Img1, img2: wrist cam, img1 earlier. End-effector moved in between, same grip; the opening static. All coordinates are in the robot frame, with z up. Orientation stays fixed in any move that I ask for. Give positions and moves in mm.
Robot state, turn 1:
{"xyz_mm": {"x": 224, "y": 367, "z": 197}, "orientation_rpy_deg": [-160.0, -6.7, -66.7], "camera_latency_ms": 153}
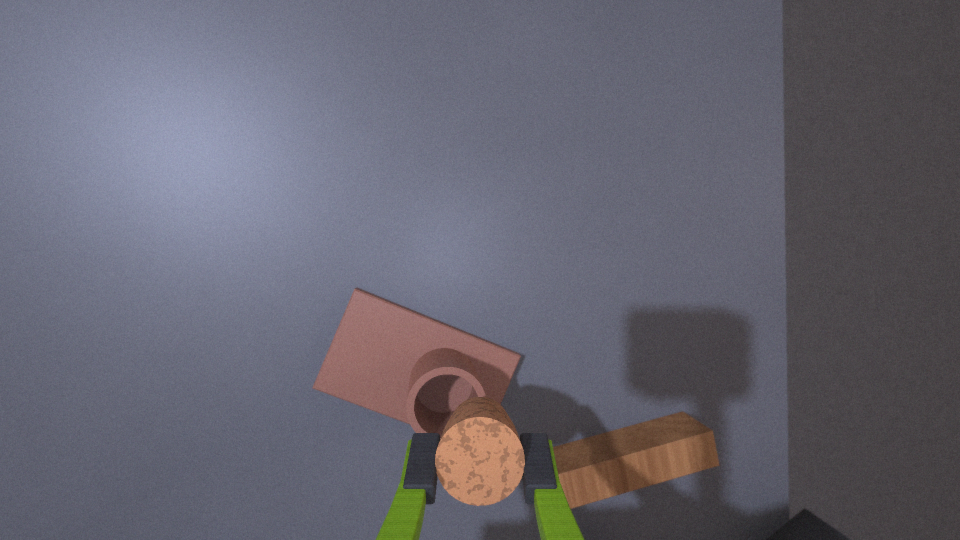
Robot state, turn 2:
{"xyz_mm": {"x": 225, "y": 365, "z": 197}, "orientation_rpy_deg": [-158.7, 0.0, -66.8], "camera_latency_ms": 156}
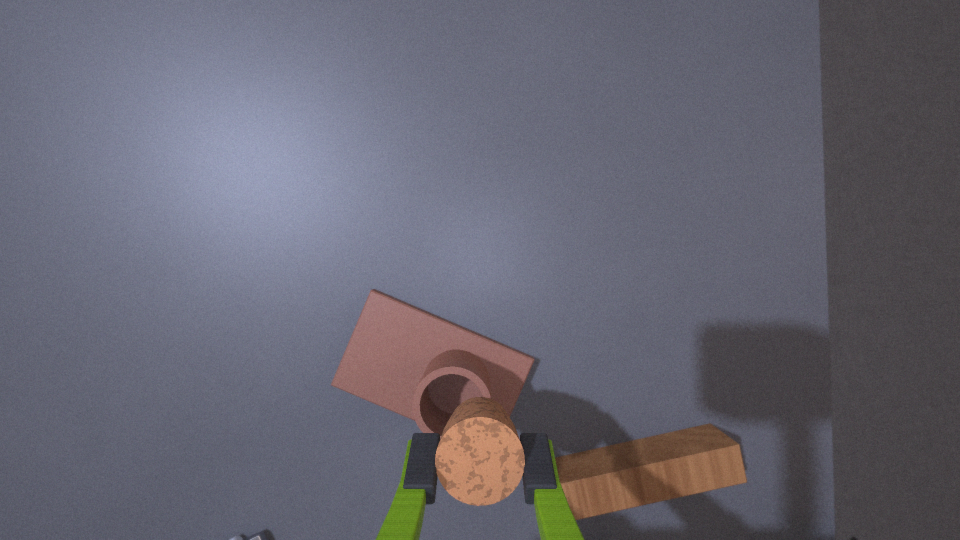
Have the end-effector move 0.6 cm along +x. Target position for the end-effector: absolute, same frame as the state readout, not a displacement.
{"x": 231, "y": 365, "z": 197}
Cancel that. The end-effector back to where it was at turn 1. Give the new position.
{"x": 224, "y": 367, "z": 197}
